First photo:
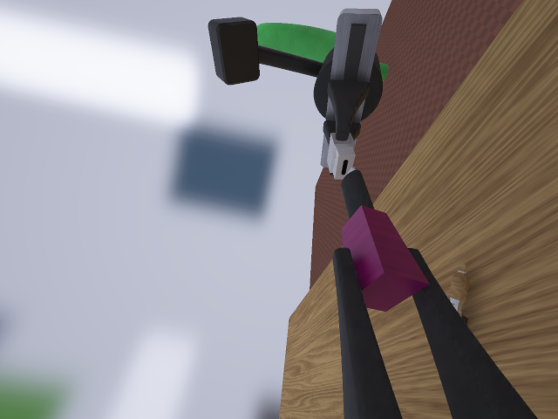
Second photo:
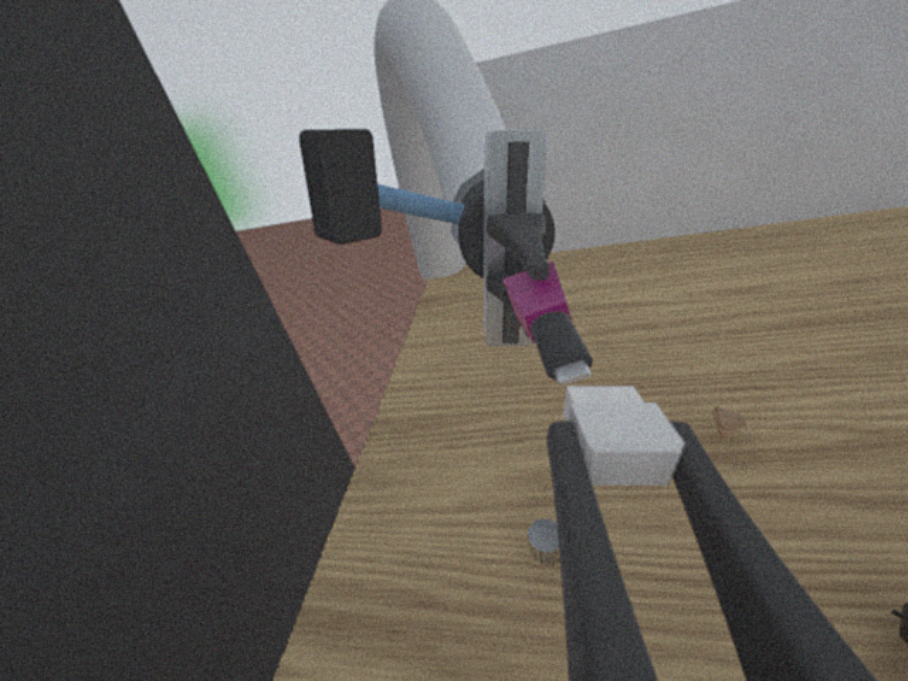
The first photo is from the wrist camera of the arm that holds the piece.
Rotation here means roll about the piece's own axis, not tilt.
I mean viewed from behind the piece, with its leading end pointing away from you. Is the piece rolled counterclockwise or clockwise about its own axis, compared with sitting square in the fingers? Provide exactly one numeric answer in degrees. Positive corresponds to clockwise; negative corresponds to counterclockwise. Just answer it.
20
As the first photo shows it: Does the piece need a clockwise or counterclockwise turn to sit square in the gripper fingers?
counterclockwise
